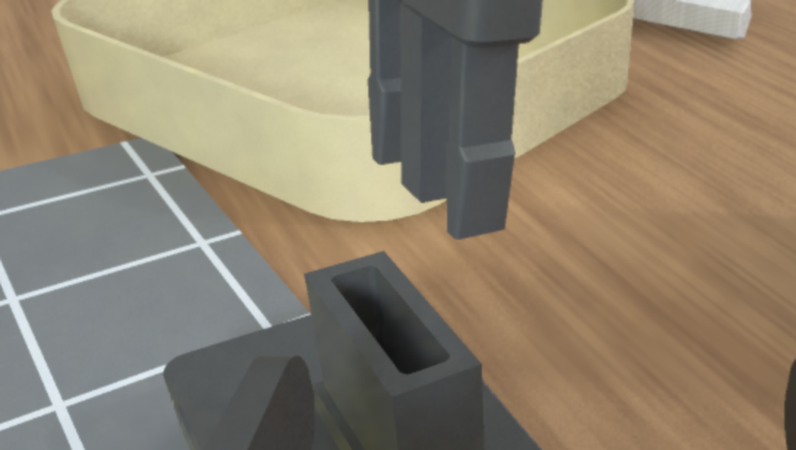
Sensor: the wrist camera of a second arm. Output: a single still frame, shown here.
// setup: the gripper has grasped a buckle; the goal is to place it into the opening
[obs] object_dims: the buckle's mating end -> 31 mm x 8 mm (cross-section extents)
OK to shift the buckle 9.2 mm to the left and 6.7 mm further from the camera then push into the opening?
No. Tilt the buckle's tail end 5° to the left, pivoting on its bottom. Then make that move, and slide it straight in.
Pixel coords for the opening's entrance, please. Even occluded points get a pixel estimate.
[387, 315]
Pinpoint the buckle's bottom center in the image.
[435, 191]
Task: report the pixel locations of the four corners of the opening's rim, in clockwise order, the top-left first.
[328, 277], [374, 264], [453, 358], [403, 376]
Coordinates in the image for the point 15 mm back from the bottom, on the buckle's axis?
[437, 92]
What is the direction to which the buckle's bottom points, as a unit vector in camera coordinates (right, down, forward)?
[-0.11, 0.80, 0.59]
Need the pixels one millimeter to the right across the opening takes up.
5.9
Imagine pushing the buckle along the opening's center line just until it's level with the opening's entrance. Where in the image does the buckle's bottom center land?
[444, 335]
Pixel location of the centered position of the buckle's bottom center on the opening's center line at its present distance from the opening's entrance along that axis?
[370, 173]
